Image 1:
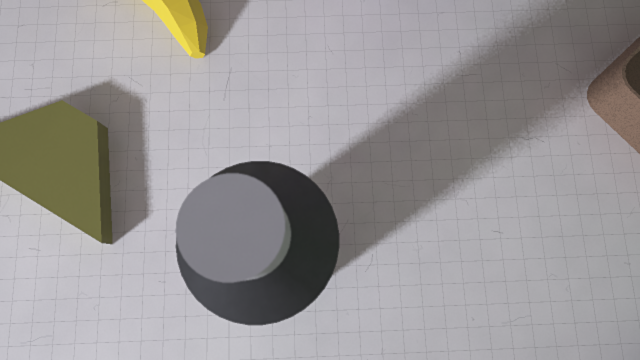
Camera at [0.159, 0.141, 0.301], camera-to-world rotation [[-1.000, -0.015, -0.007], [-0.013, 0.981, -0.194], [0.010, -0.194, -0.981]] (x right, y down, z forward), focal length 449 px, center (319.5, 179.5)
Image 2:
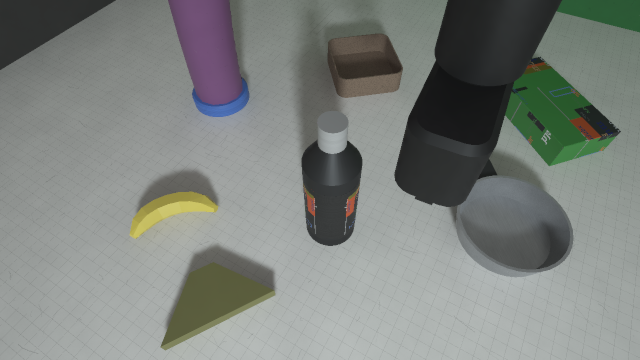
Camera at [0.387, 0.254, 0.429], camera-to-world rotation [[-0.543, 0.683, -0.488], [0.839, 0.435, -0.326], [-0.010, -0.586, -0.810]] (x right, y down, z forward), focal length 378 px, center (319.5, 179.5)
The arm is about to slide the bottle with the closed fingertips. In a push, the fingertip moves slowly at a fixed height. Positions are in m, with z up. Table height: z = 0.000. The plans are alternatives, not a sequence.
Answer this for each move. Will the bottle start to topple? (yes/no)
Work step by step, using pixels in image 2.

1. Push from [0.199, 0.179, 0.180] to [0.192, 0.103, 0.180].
Center of mass: [331, 190]
Path: [370, 161] to [300, 121]
The push is 0.180 m up, and the edge of the base is 0.031 m past the center of mass.
Tipping takes table friction over about 0.2, and most tables have more.
Answer: yes

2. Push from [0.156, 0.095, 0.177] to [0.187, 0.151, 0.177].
Center of mass: [331, 190]
Path: [314, 98] to [347, 141]
The push is 0.177 m up, and the edge of the base is 0.031 m past the center of mass.
Tipping takes table friction over about 0.2, and most tables have more.
Answer: yes
